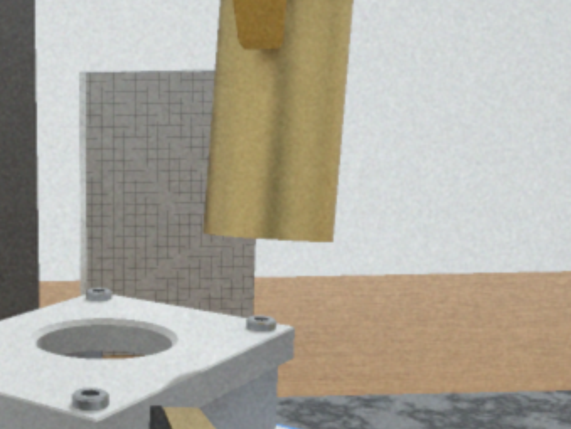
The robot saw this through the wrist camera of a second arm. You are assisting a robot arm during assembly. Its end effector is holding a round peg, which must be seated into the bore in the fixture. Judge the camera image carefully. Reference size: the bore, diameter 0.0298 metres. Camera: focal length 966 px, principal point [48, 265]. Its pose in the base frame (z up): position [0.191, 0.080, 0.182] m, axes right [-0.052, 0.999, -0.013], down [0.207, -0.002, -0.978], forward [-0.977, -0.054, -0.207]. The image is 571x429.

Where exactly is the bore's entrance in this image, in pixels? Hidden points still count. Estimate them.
[103, 337]
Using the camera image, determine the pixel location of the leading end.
[267, 237]
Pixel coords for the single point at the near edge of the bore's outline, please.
[97, 357]
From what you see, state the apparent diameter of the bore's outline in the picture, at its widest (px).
136 px
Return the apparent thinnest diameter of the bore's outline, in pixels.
38 px
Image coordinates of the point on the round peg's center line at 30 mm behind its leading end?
[279, 85]
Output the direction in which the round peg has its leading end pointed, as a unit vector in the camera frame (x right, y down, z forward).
[-0.06, 1.00, 0.08]
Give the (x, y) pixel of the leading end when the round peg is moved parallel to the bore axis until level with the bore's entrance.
[263, 354]
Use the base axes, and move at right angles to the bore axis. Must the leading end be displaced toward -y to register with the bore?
yes
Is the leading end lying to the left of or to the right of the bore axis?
right
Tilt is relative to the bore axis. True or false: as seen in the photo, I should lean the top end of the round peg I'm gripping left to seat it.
True
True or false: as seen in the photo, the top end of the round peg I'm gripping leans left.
False
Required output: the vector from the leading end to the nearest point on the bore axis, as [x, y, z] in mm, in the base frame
[-12.4, -32.5, 0.0]
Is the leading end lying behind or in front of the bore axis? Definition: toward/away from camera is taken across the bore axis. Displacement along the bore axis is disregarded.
in front
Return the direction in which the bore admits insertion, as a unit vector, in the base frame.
[0.00, 0.00, -1.00]
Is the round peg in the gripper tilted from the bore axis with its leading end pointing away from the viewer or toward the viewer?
toward
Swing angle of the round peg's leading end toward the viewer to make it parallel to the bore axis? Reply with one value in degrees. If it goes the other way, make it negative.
-8.1
